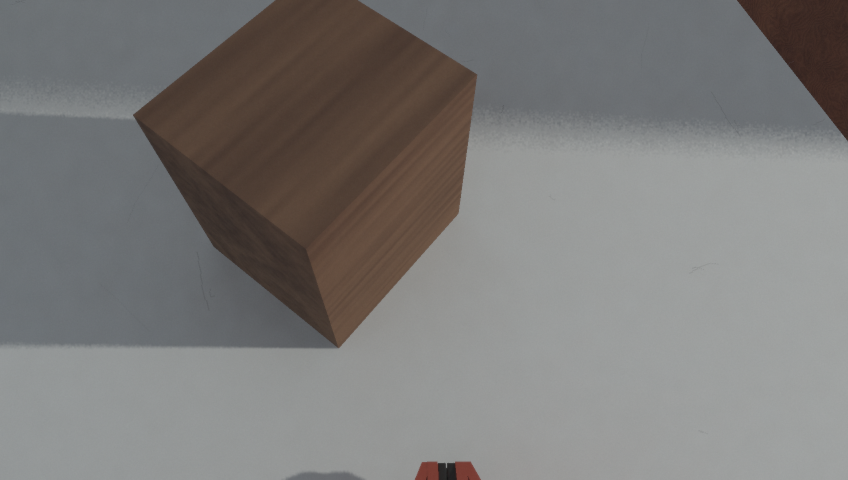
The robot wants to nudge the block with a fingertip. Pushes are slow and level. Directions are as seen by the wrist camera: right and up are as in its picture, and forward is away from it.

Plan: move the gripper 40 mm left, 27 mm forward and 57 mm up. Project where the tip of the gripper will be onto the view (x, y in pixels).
(291, 223)

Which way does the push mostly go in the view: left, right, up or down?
up

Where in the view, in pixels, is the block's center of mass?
(326, 173)

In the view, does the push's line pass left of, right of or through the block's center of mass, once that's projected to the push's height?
Left of it

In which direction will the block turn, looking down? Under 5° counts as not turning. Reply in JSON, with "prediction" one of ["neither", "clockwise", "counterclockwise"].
{"prediction": "clockwise"}
